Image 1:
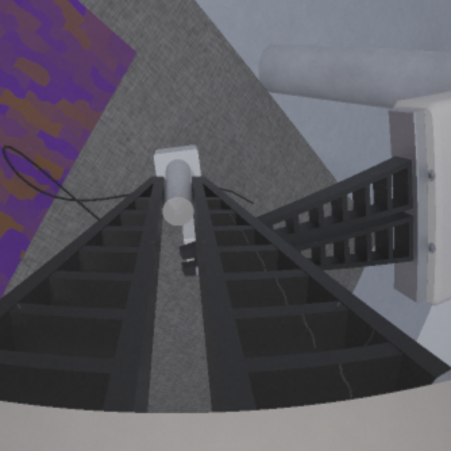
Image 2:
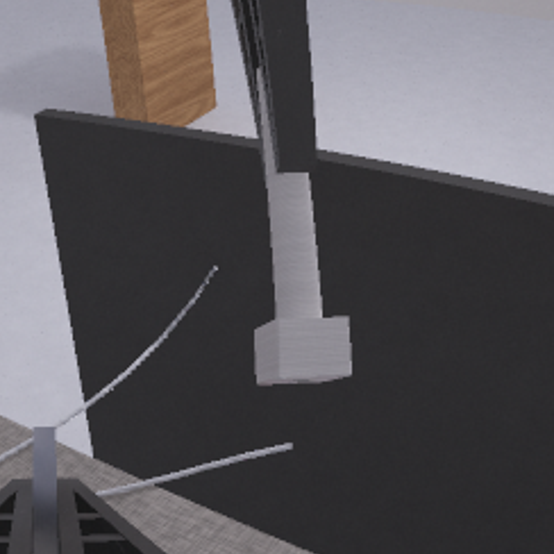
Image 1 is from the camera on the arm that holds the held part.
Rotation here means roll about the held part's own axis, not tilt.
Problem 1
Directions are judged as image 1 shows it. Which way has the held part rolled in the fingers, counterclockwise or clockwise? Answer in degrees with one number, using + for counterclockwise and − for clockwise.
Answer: 7
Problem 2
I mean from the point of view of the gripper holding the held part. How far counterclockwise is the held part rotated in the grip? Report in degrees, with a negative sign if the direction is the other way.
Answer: 7
